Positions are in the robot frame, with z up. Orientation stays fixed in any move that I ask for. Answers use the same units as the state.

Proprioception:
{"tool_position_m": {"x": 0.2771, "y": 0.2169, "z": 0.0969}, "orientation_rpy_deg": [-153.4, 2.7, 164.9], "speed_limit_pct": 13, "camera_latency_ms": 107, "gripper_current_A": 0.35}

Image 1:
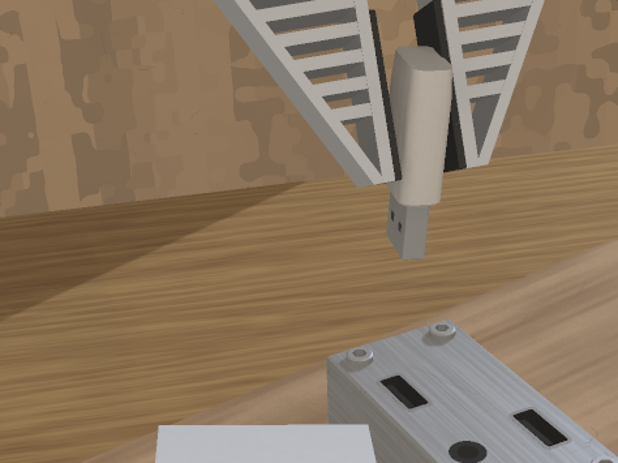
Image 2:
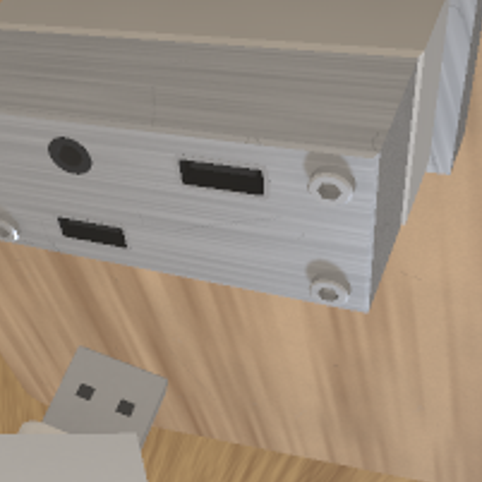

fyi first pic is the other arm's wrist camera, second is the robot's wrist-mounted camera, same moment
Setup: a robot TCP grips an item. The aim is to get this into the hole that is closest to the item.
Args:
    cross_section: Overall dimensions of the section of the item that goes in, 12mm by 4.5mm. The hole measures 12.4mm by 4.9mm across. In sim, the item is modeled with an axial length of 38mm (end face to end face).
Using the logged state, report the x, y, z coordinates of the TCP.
{"x": 0.2771, "y": 0.2169, "z": 0.0969}
